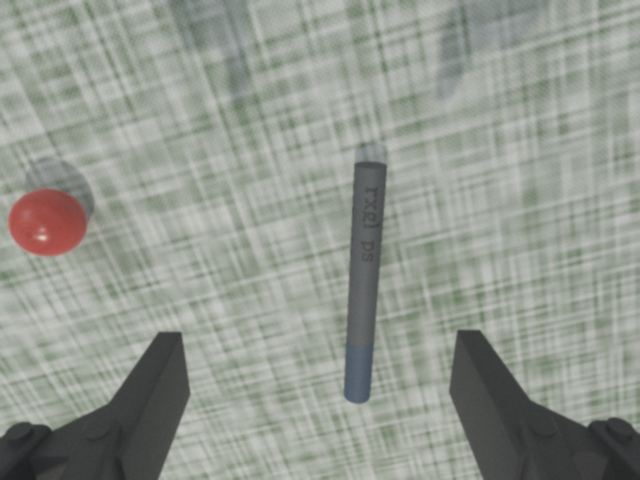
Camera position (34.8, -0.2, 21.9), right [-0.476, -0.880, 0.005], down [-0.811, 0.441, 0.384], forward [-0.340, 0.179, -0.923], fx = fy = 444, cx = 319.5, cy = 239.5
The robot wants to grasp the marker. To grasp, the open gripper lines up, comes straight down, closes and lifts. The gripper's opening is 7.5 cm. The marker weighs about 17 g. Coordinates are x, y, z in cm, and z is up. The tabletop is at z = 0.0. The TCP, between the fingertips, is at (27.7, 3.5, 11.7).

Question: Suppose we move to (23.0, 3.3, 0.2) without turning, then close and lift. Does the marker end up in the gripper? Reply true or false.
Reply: true

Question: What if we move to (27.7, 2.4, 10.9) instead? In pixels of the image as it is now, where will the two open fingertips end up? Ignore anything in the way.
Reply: (225, 331) and (479, 329)

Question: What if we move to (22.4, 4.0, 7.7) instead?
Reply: (278, 399) and (462, 398)

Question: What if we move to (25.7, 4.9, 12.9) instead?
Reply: (177, 462) and (446, 460)

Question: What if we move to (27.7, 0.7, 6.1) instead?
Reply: (287, 241) and (481, 240)
